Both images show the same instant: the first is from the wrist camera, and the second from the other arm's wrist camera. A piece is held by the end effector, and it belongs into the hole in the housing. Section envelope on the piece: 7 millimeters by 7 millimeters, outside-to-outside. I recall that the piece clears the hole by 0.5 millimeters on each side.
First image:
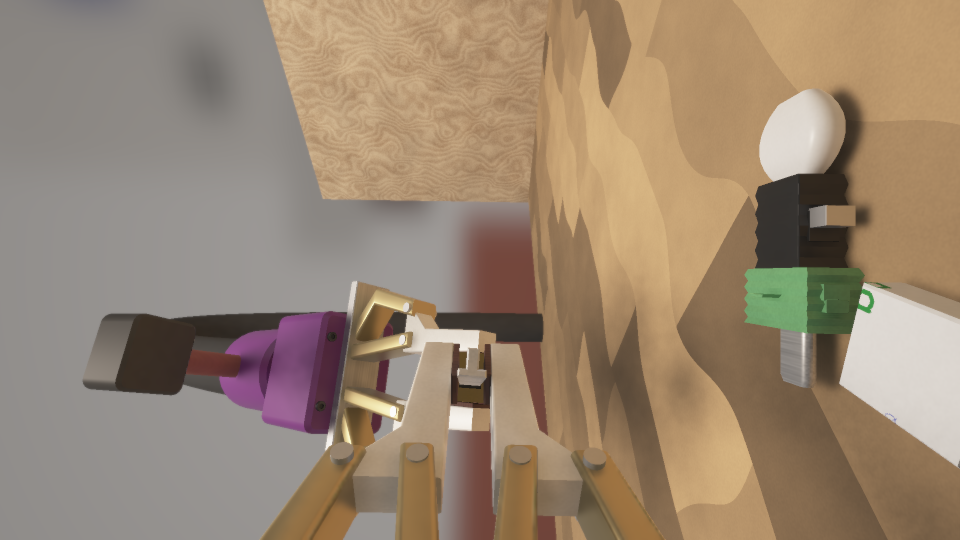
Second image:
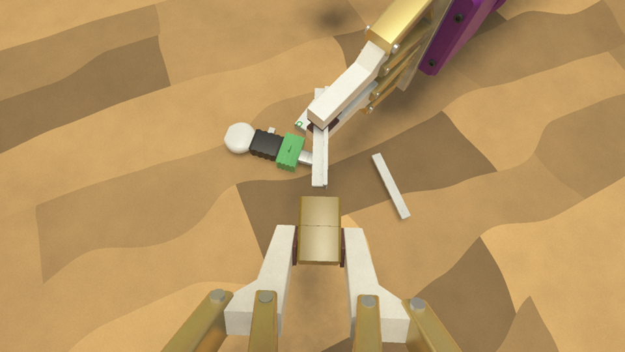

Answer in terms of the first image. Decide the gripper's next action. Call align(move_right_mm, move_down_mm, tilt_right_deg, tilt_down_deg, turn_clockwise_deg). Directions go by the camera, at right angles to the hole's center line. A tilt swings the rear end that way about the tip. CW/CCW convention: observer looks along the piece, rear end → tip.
align(0.1, 0.4, 0, 0, 0)
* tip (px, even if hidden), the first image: [470, 374]
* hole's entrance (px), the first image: [470, 377]
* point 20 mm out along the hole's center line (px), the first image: [471, 373]
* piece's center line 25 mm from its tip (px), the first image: [471, 370]
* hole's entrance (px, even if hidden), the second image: [319, 202]
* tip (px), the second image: [319, 187]
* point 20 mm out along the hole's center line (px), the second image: [320, 161]
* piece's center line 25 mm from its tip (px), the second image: [320, 138]
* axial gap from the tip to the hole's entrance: 7.0 mm
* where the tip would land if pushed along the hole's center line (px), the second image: [319, 202]
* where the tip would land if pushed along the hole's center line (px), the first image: [470, 375]
